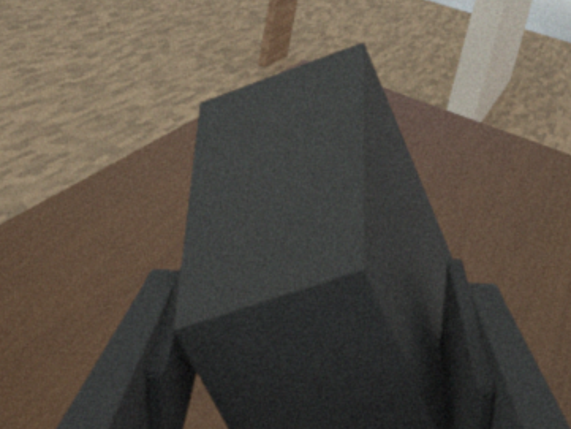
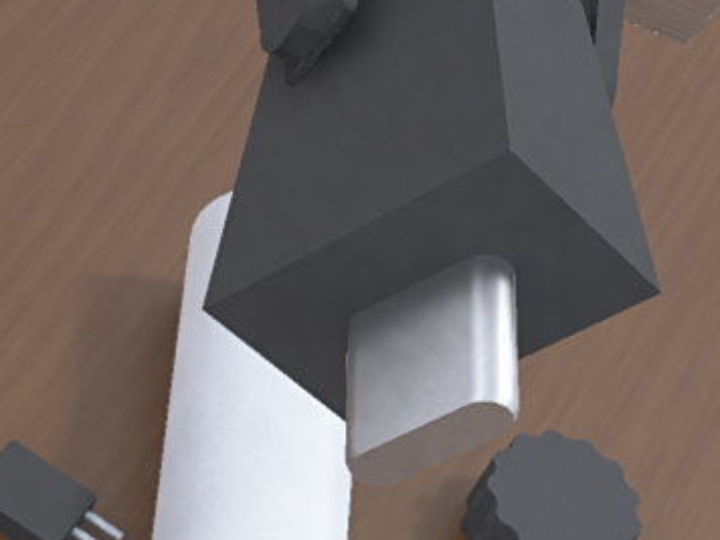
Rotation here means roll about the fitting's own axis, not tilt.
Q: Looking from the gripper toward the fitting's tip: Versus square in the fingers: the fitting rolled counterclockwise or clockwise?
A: Counterclockwise

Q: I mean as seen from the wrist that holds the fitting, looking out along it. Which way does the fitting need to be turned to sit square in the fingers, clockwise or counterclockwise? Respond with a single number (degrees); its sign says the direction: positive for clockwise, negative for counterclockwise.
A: 24

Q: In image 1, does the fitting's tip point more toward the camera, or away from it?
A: Away
